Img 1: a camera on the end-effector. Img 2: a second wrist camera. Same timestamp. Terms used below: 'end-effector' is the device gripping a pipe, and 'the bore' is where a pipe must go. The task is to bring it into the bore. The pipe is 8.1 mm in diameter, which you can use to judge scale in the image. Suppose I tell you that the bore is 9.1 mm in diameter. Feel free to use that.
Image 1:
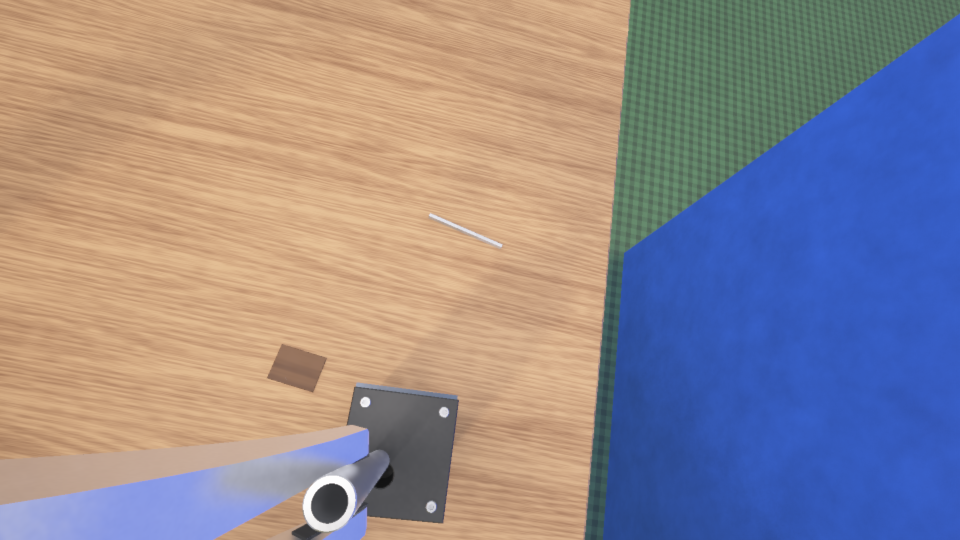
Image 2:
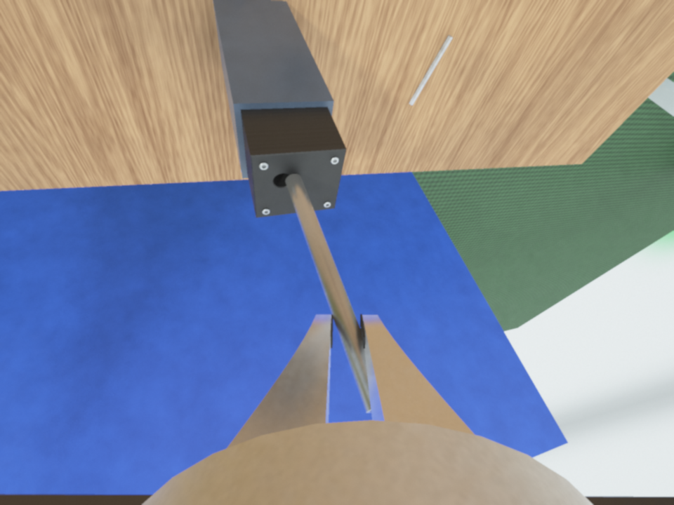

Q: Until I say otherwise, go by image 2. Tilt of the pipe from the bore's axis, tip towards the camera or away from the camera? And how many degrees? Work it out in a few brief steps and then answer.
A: If it were straight, the pipe would be seen about 45° from end-on
It's seen about 44° from end-on
Its tail end leans 45 - 44 = 1° towards the camera, so its tip points away from the camera
=> away, 1°
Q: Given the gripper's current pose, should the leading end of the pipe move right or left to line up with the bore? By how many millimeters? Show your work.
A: Tip at x=293, y=180, bore at x=282, y=180
Gap along the axis ≈ 2.2 mm
Pushed straight in, it lands at x=292, y=177
Its miss has a component of 10.7 px right
Scale that way ≈ 2.03 px/mm
Offset = 10.7 / 2.03 = 5.3 mm
=> left, 5.3 mm
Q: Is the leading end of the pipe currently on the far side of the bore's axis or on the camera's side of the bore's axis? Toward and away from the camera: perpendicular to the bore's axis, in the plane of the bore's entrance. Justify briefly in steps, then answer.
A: Tip at x=293, y=180, bore at x=282, y=180
Gap along the axis ≈ 2.2 mm
Pushed straight in, it lands at x=292, y=177
Its miss has a component of 1.0 px towards the camera
Scale that way ≈ 1.5 px/mm
Offset = 1.0 / 1.5 = 0.7 mm
=> camera's side
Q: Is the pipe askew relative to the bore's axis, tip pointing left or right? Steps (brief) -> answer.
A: Tip at x=293, y=180
50 mm back along its center line: x=323, y=262
If it were straight, that would be at x=318, y=264
The difference has a component of 5.6 px right
At about 2.44 px/mm, that's 5.6 / 2.44 = 2.3 mm
Its tail end leans asin(2.3 / 50) = 3° that way, so its tip points left
=> left
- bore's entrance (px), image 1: x=381, y=475
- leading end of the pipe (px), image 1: x=378, y=461
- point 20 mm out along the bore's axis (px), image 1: x=378, y=483
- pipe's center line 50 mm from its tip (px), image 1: x=365, y=472
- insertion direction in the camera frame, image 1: [-0.16, 0.30, 0.94]
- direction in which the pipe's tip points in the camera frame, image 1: [-0.14, 0.34, 0.93]
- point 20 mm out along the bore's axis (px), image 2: x=290, y=210
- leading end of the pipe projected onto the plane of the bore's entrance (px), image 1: x=378, y=460
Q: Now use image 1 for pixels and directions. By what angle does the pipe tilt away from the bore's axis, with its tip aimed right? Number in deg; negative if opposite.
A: 1
